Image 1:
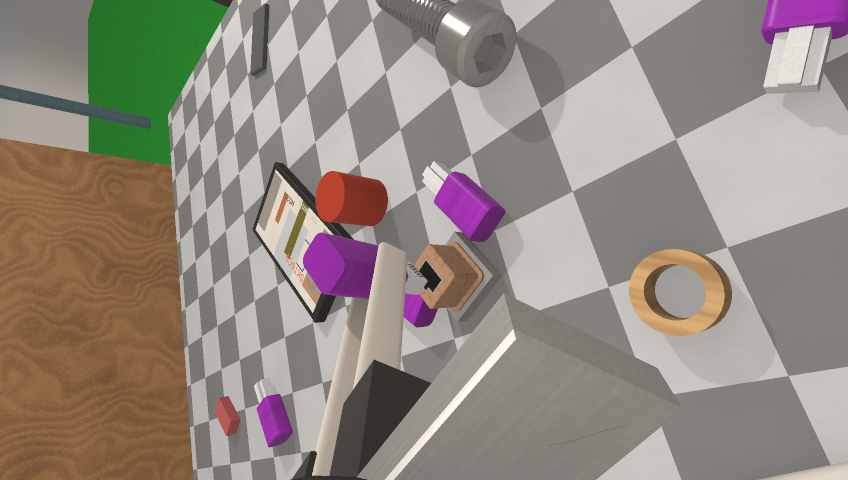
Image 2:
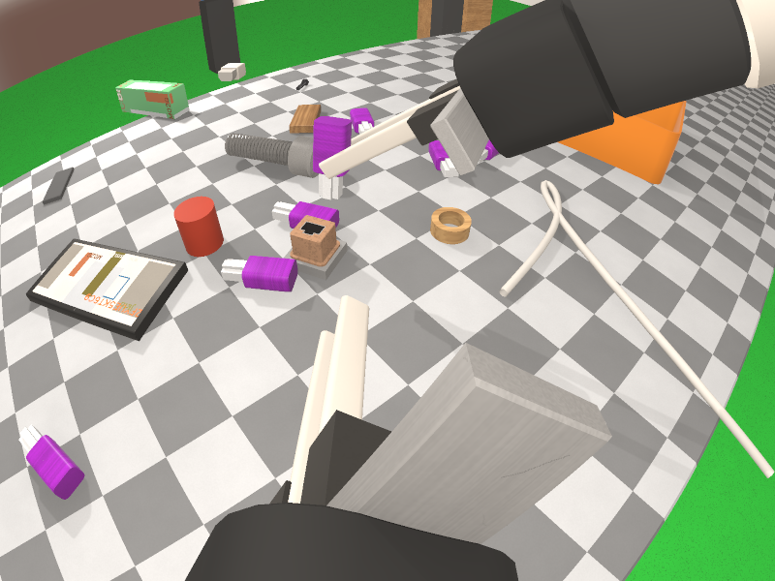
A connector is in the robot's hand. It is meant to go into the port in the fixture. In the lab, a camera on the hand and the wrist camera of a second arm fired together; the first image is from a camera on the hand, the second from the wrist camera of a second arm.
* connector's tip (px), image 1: (414, 278)
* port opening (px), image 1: (429, 276)
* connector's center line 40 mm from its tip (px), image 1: (332, 264)
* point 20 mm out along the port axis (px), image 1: (394, 276)
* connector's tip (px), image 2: (330, 195)
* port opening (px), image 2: (312, 227)
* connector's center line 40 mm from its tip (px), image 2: (332, 127)
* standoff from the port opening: 21 mm
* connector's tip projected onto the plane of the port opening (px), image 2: (332, 224)
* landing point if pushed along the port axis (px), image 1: (450, 278)
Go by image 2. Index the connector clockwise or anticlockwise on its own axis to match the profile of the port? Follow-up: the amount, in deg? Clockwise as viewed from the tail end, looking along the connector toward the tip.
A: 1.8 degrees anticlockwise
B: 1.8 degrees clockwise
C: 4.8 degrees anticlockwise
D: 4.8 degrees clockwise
D
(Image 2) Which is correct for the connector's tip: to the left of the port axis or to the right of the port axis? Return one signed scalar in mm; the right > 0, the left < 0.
12
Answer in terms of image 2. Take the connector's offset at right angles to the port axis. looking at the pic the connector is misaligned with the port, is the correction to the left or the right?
to the left
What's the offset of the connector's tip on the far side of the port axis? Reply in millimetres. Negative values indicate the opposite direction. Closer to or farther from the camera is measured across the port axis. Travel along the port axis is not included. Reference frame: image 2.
2
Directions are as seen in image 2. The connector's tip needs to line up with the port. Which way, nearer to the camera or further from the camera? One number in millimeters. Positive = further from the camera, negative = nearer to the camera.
-2
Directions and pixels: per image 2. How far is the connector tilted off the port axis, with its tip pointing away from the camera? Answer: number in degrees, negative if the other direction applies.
-7.4
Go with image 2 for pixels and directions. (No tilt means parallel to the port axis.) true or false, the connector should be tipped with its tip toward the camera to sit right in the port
false
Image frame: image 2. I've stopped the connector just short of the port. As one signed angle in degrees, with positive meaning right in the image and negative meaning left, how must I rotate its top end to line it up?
-5.1°
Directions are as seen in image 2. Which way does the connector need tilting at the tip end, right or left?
Right
